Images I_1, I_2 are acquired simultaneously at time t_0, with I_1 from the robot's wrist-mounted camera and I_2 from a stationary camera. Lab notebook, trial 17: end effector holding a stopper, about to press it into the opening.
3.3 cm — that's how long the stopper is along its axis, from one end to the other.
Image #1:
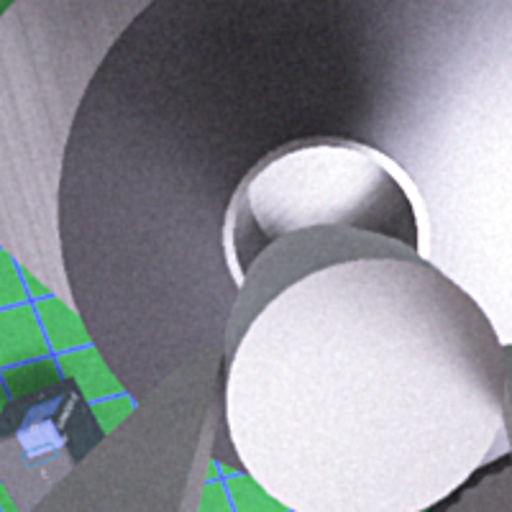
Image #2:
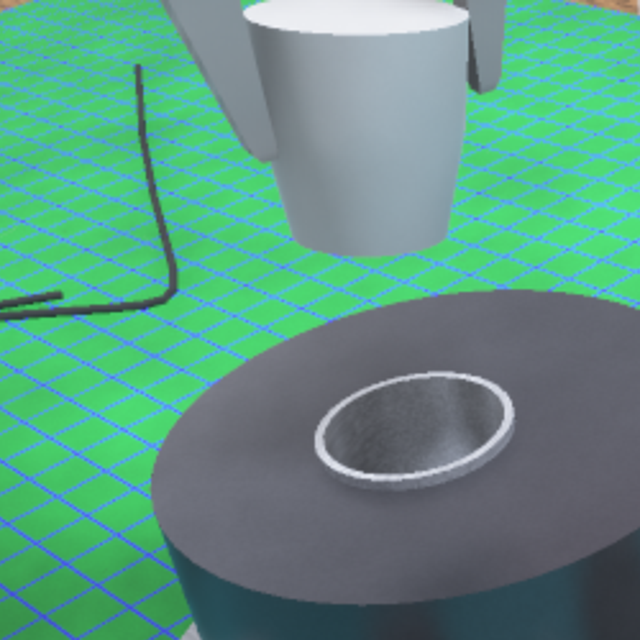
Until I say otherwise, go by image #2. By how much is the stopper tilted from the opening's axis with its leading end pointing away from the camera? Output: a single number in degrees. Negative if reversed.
-6
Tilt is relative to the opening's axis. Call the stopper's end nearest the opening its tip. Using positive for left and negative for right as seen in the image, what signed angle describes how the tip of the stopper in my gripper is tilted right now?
9°
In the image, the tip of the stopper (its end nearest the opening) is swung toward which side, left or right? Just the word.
left
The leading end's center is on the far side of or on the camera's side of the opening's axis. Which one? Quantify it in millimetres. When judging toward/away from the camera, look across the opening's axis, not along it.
1 mm to the far side
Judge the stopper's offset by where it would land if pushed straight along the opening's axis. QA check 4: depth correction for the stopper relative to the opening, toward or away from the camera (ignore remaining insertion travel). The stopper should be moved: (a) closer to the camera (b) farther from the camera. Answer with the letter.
a
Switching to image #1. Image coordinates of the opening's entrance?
[326, 239]
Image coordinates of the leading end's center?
[323, 308]
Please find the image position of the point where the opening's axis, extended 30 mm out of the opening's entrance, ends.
[322, 302]
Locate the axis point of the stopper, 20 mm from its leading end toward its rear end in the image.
[349, 357]
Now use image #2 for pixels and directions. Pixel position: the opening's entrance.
[413, 423]
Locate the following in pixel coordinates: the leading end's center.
[370, 232]
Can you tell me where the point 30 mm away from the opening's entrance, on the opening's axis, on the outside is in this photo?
[378, 265]
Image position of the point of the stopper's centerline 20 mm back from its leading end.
[362, 104]
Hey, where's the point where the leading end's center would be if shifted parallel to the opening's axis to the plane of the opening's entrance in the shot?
[412, 420]
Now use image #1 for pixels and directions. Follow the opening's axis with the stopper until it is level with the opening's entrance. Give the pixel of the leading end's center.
[328, 234]
